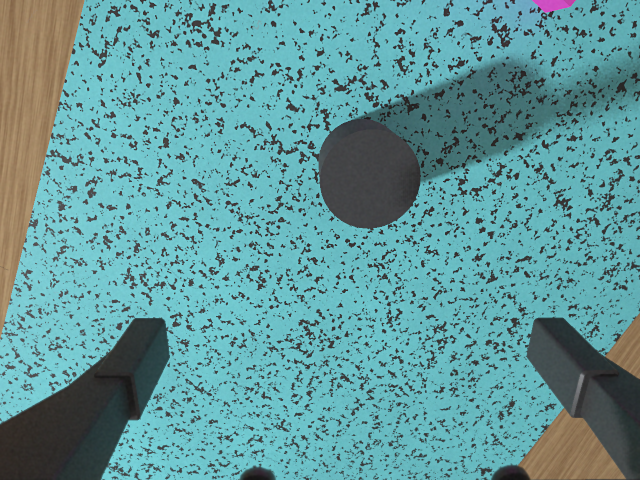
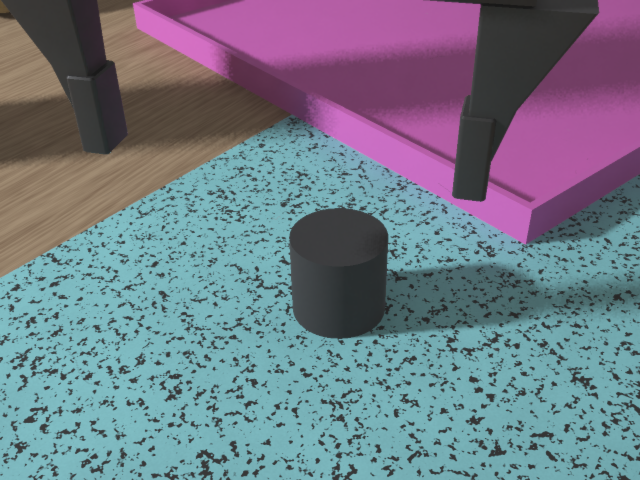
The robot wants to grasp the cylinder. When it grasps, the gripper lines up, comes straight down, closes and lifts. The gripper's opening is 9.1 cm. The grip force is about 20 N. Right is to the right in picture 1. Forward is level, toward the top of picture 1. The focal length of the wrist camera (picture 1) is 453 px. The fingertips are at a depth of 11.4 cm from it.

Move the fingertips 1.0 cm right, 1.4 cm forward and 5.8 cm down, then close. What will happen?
It slips out as the fingers close.

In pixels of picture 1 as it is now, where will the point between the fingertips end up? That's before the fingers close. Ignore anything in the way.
[364, 214]

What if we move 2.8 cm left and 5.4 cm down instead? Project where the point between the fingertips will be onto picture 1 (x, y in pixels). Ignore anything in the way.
[261, 256]

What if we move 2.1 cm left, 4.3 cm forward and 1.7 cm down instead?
[267, 154]
